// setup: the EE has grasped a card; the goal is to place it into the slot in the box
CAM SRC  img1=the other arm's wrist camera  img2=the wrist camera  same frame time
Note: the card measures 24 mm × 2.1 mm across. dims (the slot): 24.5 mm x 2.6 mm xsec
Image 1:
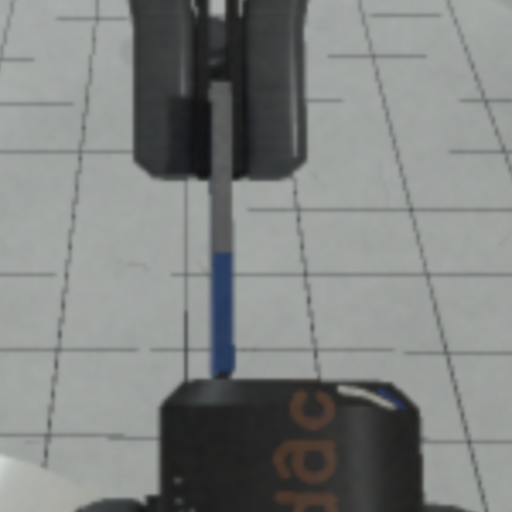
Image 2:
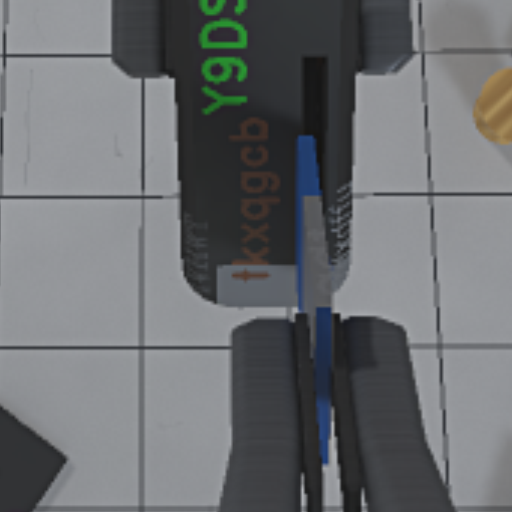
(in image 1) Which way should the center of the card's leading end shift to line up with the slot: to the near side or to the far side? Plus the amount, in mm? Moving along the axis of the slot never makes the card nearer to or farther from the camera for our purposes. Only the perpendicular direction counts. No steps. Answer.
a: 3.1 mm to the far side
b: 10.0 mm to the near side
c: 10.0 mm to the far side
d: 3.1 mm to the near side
b
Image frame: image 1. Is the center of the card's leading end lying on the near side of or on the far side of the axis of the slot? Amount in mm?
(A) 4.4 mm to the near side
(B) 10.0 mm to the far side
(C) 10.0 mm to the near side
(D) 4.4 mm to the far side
B
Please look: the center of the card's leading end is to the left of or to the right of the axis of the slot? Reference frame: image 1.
Right
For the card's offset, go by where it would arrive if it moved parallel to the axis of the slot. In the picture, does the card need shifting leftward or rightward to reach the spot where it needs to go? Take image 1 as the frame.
It needs shifting leftward.
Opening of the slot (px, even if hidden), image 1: (213, 392)
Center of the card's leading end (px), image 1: (222, 378)
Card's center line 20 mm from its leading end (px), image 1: (220, 204)
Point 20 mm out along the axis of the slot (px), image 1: (211, 208)
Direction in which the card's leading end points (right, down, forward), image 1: [-0.02, 0.96, -0.27]
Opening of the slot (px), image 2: (313, 138)
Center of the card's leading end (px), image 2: (304, 210)
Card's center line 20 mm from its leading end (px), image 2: (315, 314)
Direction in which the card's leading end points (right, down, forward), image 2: [0.02, -0.42, 0.91]
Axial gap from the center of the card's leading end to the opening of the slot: 2.1 mm
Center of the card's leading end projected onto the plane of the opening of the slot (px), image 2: (303, 200)
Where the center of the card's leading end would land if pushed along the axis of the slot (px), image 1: (222, 396)
